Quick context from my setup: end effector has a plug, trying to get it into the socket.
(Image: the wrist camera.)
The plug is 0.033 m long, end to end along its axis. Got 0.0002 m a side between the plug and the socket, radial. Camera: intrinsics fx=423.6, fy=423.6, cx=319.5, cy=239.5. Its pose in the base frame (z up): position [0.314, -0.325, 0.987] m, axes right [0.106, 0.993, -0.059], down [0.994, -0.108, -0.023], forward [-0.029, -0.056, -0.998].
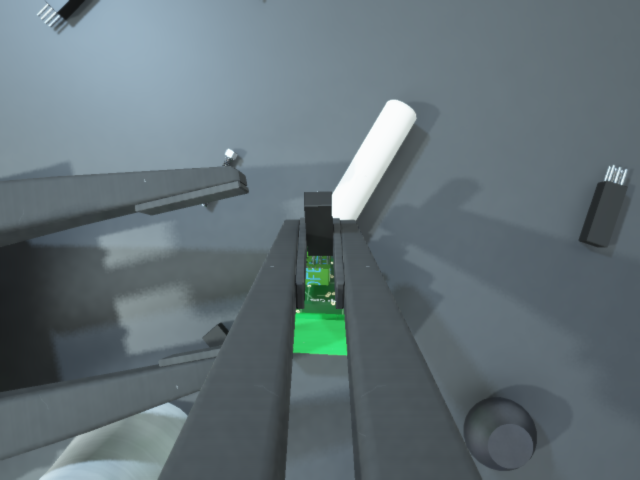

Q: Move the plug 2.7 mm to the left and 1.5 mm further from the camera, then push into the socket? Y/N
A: No. Tilt the plug's back end 15° further from the camera, pivoting on its tip. Turn it 4° clockwise, as seen from its back end. Then make that move, and guide it straight in.
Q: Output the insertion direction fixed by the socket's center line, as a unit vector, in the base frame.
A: [0.78, -0.12, -0.61]
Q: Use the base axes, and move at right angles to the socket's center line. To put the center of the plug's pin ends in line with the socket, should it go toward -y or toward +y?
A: -y
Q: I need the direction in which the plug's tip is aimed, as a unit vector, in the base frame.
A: [0.60, -0.08, -0.80]
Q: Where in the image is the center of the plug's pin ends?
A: (321, 260)
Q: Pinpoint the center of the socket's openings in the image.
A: (313, 259)
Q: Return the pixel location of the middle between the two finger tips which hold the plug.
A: (320, 229)
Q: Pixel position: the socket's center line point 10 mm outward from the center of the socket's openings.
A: (313, 237)
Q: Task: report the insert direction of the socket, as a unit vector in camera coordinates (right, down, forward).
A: [0.00, 0.80, 0.59]
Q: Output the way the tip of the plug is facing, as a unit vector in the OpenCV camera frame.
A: [0.03, 0.62, 0.78]
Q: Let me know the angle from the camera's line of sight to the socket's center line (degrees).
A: 51°
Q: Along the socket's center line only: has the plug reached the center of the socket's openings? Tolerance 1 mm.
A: yes
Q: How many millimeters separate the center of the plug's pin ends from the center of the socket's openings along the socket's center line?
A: 0.7 mm
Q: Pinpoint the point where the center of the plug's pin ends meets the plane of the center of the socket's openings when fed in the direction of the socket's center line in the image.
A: (321, 262)
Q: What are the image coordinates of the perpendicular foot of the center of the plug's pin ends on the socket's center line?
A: (313, 258)
